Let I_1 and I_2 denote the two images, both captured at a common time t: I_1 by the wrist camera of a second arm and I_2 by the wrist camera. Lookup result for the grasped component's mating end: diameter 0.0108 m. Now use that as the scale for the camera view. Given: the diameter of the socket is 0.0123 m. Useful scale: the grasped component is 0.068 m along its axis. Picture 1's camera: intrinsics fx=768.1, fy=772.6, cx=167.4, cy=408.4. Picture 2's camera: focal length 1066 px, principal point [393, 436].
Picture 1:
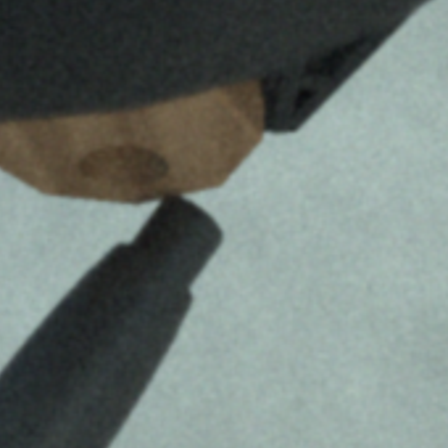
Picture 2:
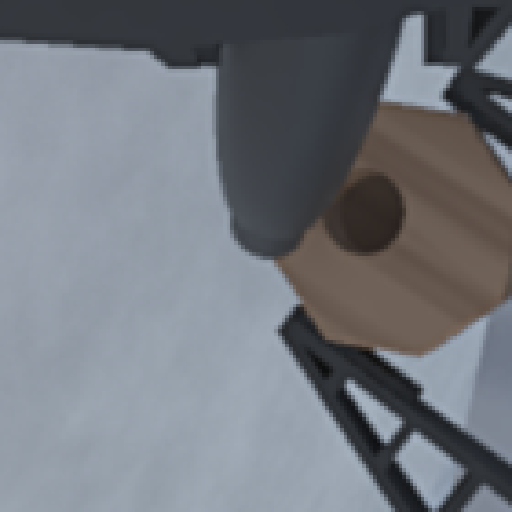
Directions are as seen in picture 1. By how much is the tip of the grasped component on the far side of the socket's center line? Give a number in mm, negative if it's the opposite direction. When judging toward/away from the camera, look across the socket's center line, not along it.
9.1

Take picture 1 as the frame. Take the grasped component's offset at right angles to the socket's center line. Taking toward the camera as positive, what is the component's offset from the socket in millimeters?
-9.1 mm
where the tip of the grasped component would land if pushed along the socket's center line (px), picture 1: [193, 194]
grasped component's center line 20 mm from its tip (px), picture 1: [114, 328]
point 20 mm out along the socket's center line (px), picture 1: [123, 313]
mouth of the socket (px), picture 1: [123, 166]
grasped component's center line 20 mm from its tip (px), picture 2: [282, 155]
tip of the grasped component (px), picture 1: [194, 219]
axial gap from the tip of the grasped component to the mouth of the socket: 3.8 mm
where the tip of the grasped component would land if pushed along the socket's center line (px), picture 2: [275, 226]

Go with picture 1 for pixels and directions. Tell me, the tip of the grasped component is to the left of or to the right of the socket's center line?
right

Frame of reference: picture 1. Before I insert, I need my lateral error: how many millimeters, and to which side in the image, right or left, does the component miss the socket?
9.8 mm, right
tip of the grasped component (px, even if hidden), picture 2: [267, 226]
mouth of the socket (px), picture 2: [363, 212]

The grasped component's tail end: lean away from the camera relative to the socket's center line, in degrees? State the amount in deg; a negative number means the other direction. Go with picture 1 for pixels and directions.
-3

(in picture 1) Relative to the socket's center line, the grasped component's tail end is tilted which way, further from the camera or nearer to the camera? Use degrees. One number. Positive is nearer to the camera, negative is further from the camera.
3
